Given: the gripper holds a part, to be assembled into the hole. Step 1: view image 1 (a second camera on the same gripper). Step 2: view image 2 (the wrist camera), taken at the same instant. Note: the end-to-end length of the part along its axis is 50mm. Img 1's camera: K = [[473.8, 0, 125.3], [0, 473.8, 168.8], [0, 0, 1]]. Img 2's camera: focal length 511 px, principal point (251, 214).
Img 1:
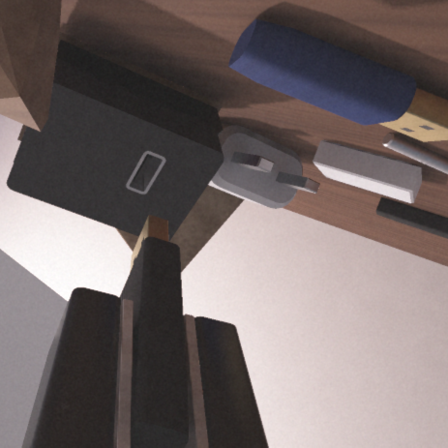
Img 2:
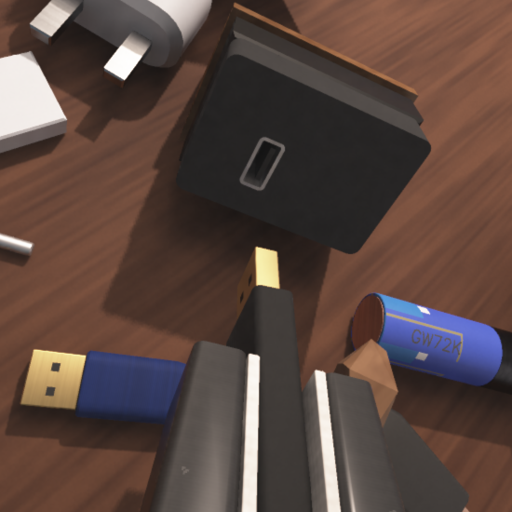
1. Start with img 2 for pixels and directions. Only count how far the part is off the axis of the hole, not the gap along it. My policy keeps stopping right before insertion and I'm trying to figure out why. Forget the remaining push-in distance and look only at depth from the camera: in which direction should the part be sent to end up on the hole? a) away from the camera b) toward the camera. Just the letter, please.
b
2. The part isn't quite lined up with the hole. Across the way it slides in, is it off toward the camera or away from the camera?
away
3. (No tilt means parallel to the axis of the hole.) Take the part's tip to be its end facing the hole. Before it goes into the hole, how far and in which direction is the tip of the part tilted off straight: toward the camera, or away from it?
6° toward the camera
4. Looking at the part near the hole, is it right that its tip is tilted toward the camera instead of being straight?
Yes
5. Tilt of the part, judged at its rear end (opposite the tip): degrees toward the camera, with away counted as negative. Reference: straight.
-6°
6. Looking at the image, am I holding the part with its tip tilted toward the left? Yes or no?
Yes
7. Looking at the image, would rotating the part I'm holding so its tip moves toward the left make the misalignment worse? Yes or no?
Yes
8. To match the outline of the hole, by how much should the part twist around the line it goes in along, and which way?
Clockwise, 6°.
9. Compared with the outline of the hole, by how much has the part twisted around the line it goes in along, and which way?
Anticlockwise, 6°.
